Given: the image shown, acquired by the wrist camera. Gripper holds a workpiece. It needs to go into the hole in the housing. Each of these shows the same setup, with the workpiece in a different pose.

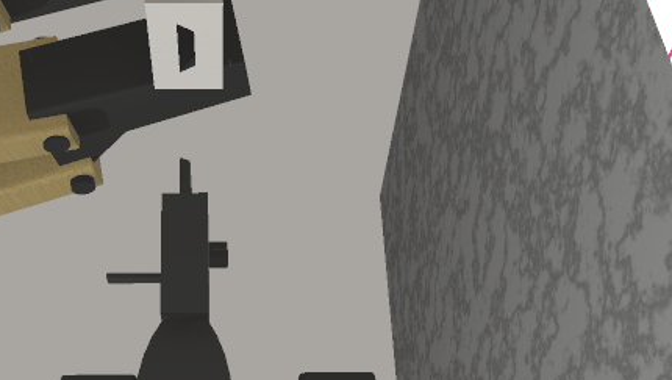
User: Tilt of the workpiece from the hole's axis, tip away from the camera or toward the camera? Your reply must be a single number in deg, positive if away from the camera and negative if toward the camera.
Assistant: 0
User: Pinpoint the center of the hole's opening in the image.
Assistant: (186, 49)

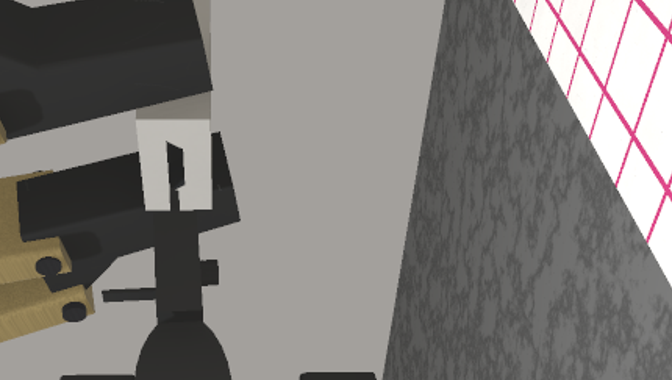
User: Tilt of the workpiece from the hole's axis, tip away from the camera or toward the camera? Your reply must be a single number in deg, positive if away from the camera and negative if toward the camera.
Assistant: 1
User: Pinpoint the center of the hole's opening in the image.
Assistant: (176, 167)

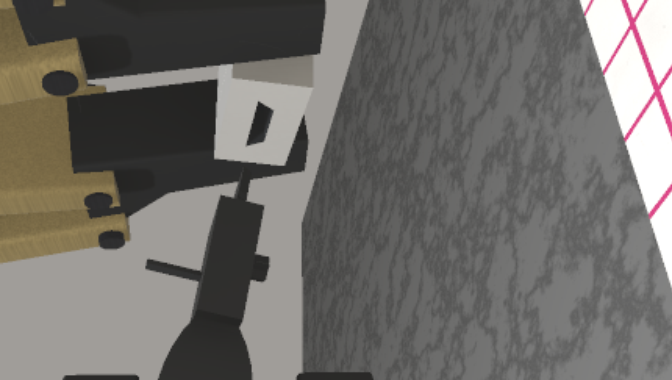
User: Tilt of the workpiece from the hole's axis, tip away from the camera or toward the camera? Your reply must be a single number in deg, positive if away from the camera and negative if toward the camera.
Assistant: 2
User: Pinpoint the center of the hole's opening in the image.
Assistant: (260, 125)

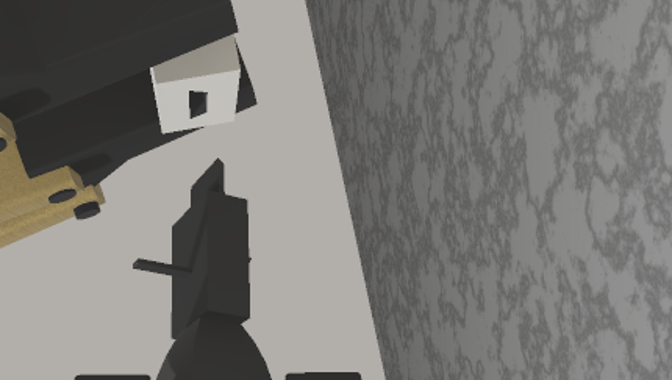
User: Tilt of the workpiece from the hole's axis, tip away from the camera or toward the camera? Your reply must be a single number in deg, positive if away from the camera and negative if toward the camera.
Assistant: 16
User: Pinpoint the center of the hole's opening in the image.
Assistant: (198, 104)

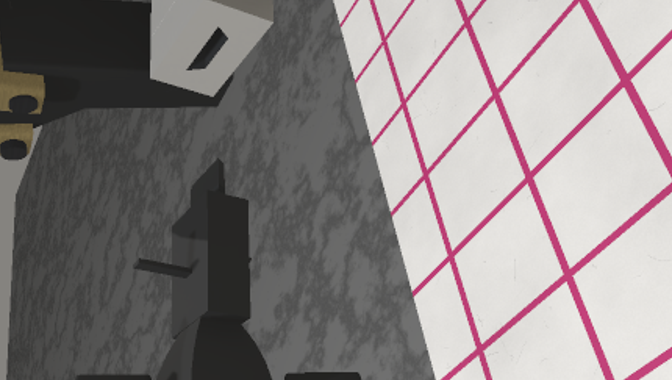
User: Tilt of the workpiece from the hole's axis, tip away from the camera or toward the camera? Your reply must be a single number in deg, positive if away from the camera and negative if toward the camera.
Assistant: 0
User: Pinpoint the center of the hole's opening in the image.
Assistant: (209, 51)

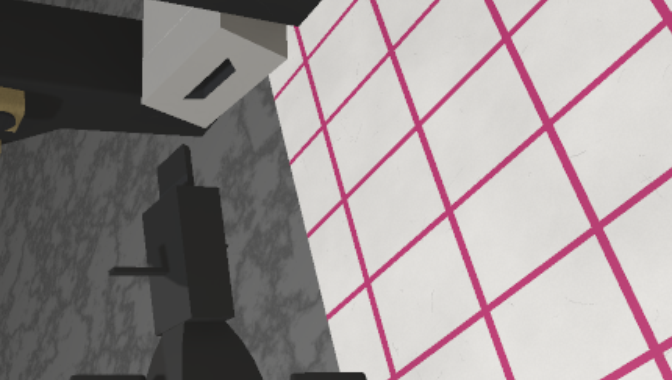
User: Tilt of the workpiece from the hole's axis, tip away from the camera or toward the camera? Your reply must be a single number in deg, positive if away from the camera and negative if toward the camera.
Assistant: -10
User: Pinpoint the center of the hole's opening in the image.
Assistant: (212, 82)

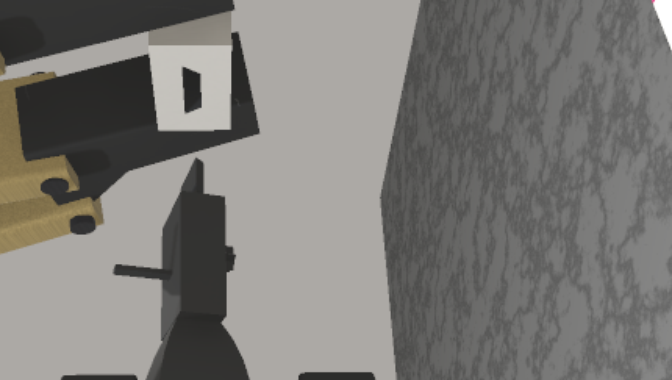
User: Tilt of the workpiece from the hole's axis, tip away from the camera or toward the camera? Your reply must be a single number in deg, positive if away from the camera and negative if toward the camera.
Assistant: 0
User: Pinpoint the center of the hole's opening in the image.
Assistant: (192, 91)

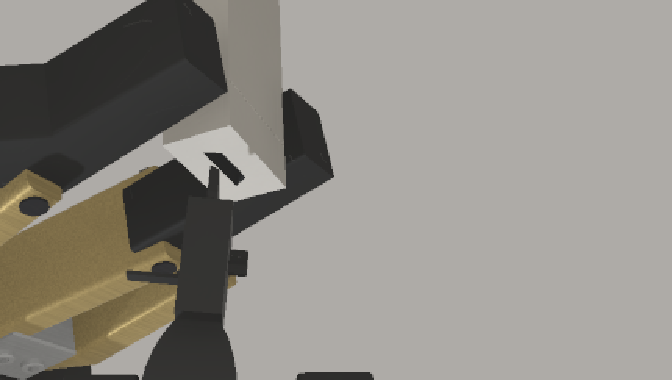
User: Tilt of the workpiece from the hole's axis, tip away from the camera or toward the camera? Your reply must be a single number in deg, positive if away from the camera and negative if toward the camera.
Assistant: 4
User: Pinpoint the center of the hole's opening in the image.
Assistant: (227, 167)
